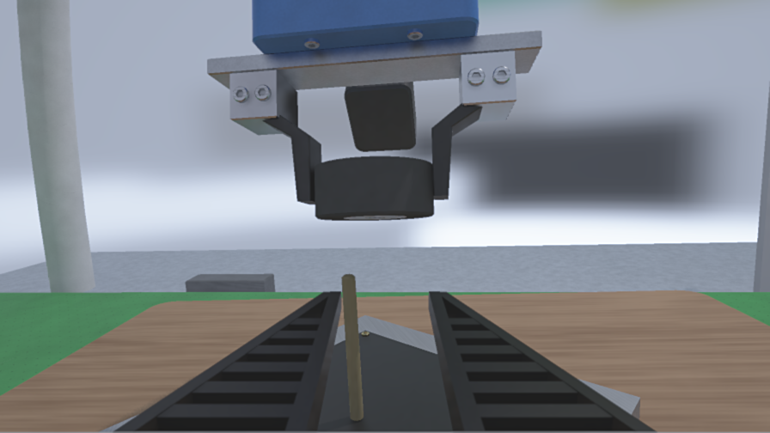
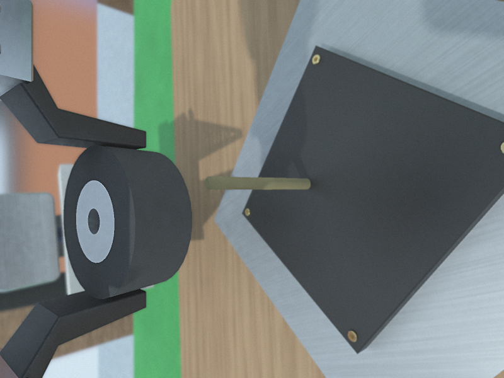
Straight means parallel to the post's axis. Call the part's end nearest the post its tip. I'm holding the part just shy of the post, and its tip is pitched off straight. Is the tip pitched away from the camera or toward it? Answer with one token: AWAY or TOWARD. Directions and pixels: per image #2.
AWAY
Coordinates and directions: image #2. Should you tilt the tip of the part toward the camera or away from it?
toward
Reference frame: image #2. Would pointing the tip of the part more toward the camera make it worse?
No
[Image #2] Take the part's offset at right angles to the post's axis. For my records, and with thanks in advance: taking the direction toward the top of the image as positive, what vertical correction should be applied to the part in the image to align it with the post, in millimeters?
+11.1 mm
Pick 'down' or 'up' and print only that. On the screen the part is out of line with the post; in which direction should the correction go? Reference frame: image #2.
up
